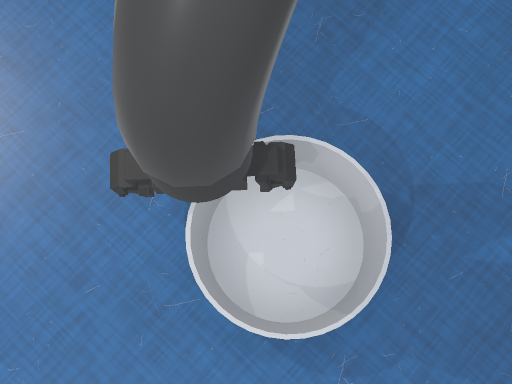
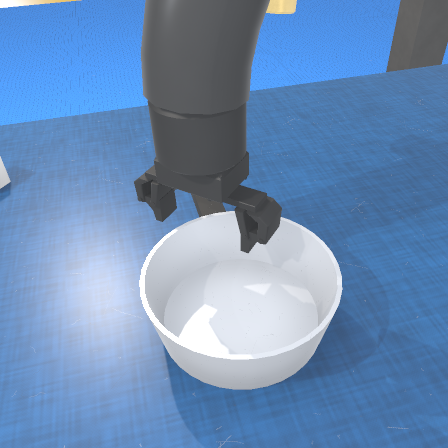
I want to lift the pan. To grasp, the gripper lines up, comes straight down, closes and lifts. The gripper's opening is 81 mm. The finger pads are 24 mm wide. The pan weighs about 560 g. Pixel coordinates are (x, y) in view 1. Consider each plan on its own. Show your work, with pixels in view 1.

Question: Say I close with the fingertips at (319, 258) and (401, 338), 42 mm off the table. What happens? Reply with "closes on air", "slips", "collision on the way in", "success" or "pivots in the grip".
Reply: Way in: clear.
The fingers overlap it by 9 mm from their tips.
Width at the pads: 7 mm
Once gripped, the pads press on it about 10° from head-on.
Weight: about 560 g
Center of mass: (280, 235), 78 mm horizontally from the middle of where it's gripped
That's more twist than the pads can resist.
Answer: pivots in the grip

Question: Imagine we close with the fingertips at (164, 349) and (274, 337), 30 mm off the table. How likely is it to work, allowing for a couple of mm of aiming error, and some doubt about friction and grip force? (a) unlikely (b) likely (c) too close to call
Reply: Way in: a finger hits the pan at (275, 337).
Answer: a
